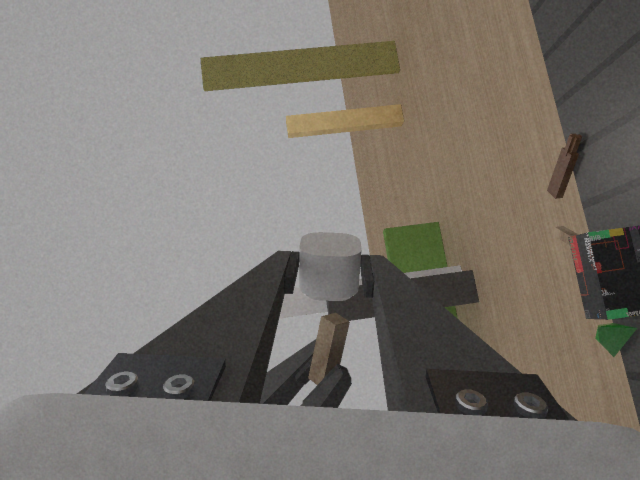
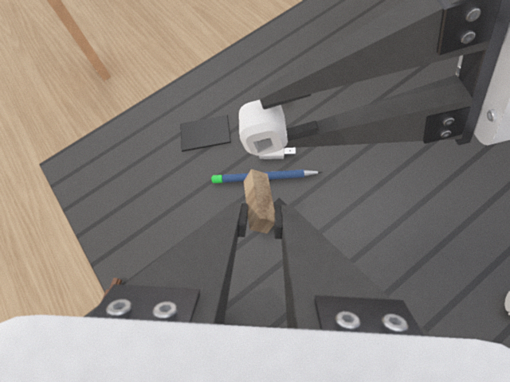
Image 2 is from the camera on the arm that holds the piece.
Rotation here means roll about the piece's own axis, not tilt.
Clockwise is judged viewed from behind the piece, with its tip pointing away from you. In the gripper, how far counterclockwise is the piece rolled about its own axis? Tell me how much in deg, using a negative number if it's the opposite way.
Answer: -25

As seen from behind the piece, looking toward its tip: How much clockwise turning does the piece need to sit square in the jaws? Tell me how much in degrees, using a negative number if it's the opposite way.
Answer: -25
